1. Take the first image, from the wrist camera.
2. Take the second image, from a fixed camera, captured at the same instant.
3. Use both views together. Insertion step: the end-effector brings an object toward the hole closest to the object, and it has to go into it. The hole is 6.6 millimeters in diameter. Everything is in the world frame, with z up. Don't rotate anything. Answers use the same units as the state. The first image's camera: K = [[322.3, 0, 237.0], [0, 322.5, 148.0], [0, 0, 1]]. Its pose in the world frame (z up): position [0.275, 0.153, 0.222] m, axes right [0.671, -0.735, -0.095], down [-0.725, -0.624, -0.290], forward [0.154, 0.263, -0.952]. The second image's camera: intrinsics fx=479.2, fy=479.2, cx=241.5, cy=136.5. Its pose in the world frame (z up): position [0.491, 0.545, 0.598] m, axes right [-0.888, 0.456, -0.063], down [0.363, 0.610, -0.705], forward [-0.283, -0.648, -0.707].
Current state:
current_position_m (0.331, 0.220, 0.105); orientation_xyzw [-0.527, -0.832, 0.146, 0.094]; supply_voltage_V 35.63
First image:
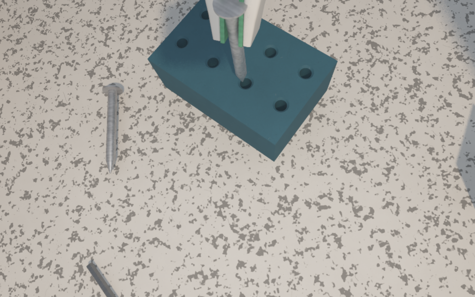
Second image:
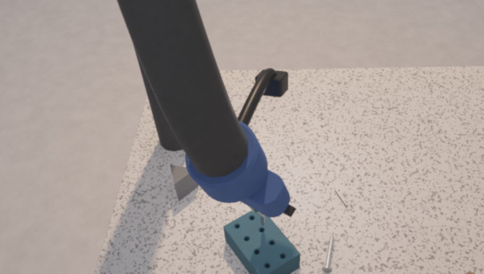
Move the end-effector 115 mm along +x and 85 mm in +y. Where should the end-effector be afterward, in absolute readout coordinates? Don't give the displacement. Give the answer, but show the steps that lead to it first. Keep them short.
Now at (0.331, 0.220, 0.105)
Move by (0.115, 0.085, 0.000)
x: 0.331 + 0.115 = 0.446
y: 0.220 + 0.085 = 0.305
z: 0.105 + 0.000 = 0.105
Answer: (0.446, 0.305, 0.105)
